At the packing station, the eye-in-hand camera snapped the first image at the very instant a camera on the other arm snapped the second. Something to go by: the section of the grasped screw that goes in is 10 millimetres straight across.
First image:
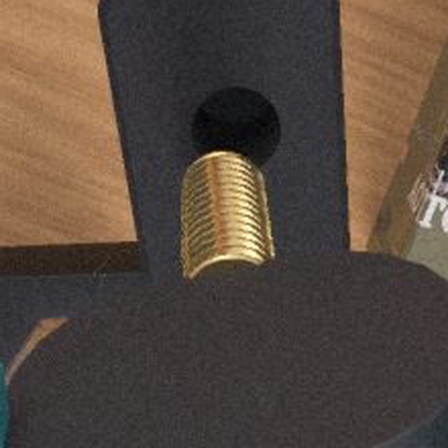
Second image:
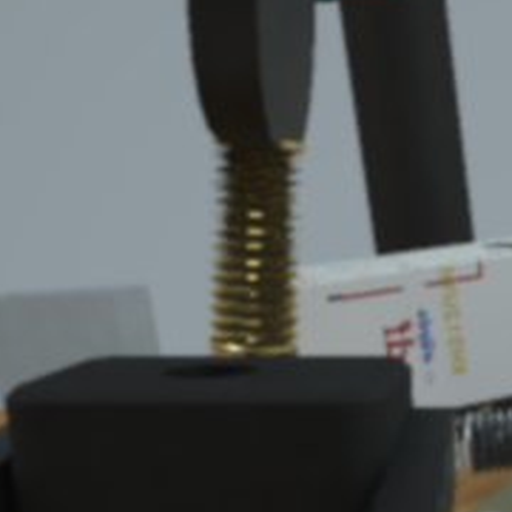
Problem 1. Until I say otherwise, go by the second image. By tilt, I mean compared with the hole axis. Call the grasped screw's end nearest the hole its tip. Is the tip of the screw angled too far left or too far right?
Too far left

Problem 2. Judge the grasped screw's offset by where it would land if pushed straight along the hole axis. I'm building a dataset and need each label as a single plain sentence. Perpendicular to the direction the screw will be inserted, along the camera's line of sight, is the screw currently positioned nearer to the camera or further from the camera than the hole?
It is positioned nearer to the camera.

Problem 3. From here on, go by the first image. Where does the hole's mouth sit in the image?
[236, 131]

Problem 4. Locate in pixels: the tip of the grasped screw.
[222, 187]

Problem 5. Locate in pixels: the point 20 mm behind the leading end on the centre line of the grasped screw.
[230, 283]

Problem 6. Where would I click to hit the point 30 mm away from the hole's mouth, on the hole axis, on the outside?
[241, 254]

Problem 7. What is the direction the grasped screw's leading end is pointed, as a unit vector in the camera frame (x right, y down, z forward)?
[-0.05, -0.67, 0.74]

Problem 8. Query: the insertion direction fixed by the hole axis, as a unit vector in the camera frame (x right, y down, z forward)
[-0.02, -0.61, 0.79]

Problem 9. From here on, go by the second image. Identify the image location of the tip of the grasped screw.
[254, 349]

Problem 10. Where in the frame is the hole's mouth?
[211, 370]

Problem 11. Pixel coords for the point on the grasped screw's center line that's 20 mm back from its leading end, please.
[258, 162]

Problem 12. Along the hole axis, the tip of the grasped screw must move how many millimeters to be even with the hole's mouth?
3 mm

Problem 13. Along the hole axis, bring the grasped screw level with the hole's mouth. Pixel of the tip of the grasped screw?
[255, 373]

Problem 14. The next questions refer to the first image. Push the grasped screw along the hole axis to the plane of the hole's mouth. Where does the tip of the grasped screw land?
[222, 178]
